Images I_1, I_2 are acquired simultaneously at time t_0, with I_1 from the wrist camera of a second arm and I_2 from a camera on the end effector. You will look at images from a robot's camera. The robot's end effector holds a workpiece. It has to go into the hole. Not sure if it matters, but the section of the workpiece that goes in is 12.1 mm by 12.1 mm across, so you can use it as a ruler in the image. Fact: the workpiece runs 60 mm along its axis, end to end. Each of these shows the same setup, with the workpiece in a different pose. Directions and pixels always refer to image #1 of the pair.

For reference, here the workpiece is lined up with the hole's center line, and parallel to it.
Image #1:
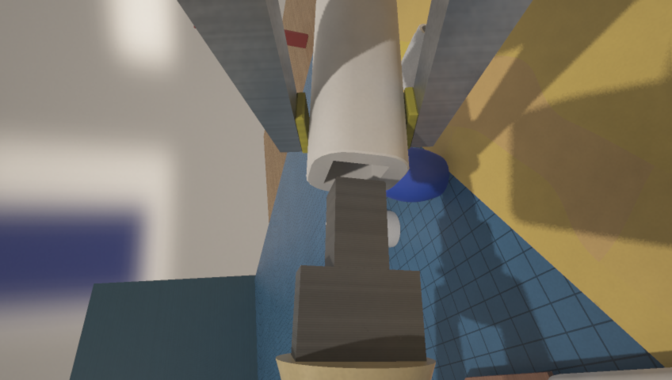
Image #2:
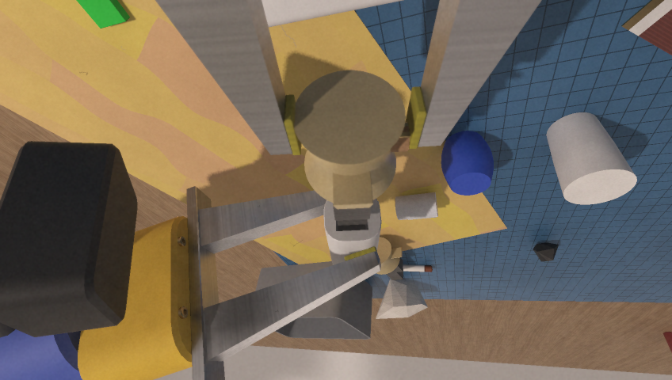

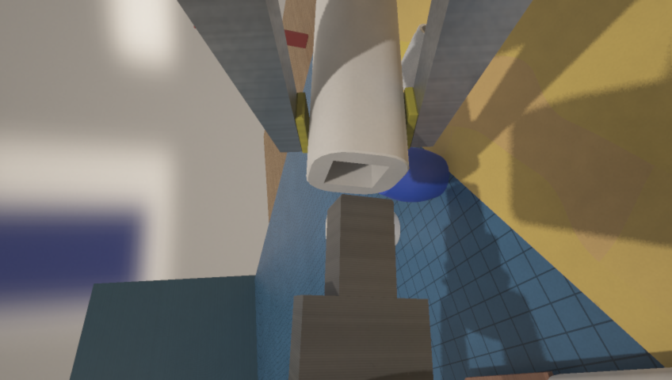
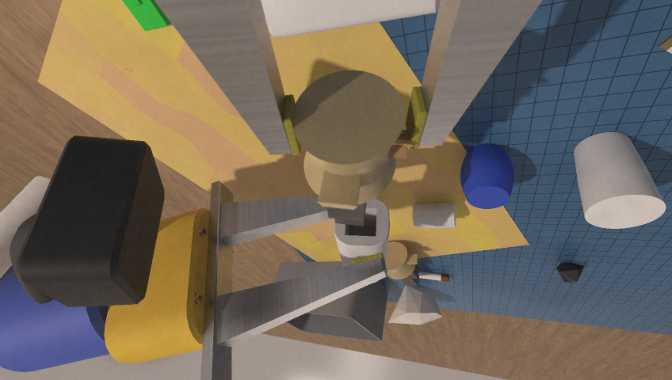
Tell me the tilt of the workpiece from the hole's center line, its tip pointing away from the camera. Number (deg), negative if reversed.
-2.2
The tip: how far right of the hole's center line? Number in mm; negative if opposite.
1
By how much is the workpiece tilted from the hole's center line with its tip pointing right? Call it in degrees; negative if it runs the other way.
0.6
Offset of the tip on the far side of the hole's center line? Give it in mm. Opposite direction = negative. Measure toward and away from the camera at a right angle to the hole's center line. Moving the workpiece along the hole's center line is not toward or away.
-4
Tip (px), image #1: (358, 204)
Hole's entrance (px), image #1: (354, 175)
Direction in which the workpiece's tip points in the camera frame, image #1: [0.03, -0.95, 0.33]

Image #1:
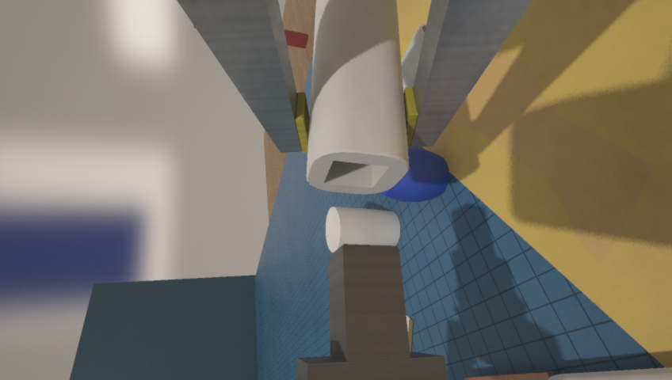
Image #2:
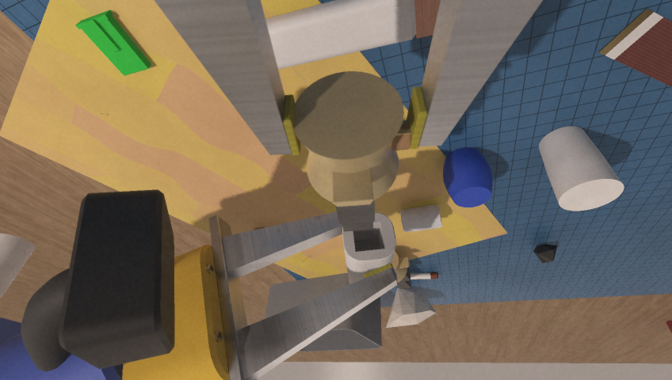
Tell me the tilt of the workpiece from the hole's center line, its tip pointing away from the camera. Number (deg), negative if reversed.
0.9
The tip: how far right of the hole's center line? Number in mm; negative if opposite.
1
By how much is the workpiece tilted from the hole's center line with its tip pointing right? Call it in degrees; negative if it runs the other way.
-2.7
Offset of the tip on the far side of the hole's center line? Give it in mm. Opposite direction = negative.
-4
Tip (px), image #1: (361, 250)
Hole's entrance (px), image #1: (354, 175)
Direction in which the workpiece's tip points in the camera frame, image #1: [-0.03, -0.92, 0.38]
